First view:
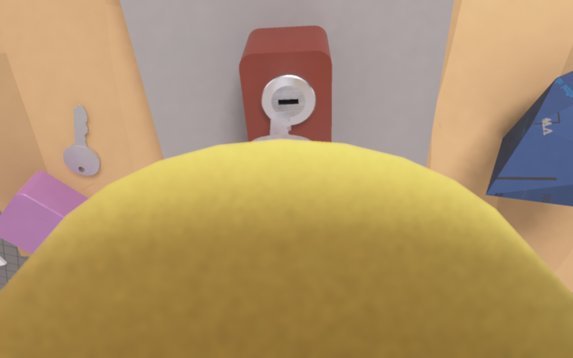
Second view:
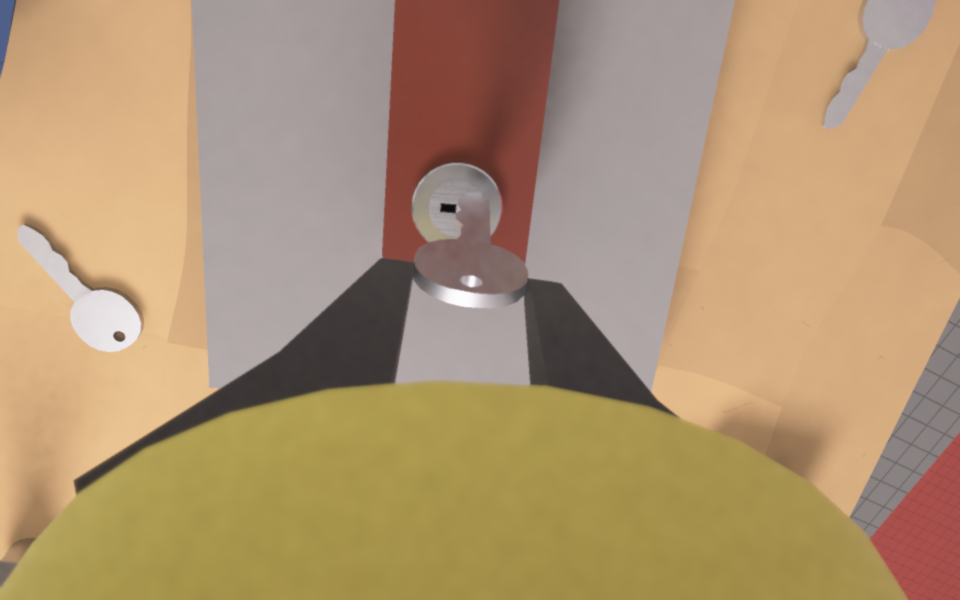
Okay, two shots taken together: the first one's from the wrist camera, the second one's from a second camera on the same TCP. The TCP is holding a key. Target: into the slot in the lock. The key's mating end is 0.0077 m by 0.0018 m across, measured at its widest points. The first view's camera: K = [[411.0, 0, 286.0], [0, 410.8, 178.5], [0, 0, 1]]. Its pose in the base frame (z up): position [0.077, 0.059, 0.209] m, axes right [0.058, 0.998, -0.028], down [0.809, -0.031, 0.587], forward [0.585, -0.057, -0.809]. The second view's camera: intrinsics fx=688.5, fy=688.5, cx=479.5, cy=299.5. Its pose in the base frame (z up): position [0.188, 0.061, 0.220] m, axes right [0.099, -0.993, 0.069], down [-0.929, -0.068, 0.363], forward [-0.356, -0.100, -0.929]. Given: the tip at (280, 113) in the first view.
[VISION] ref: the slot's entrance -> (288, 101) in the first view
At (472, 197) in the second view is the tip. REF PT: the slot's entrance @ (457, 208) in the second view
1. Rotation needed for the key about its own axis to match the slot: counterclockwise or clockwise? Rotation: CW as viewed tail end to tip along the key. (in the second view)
Counterclockwise
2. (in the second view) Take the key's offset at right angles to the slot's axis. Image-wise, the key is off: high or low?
High
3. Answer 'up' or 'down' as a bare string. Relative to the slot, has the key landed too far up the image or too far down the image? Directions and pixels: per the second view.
up
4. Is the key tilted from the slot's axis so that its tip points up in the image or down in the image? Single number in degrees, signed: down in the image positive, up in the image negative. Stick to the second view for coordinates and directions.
-9
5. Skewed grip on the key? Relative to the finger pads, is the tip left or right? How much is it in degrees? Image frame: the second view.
0°
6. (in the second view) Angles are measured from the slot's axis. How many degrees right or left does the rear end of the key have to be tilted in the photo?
4° right.
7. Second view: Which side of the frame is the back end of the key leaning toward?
Left
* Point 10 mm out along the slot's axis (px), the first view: (287, 113)
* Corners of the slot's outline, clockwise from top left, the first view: (278, 99), (298, 98), (298, 104), (278, 104)
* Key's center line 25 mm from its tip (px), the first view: (281, 136)
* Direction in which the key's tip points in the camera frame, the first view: [-0.02, -0.45, 0.89]
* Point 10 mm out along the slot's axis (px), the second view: (458, 219)
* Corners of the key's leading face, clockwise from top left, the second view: (468, 192), (477, 194), (476, 201), (467, 199)
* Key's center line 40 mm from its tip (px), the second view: (470, 276)
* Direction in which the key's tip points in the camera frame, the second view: [0.00, -0.50, 0.87]
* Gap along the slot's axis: 2.7 mm
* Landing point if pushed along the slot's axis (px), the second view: (471, 194)
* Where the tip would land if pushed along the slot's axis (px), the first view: (281, 110)
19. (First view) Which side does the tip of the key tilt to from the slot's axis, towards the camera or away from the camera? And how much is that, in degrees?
Away, 9°
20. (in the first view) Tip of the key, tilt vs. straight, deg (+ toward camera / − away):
-9°
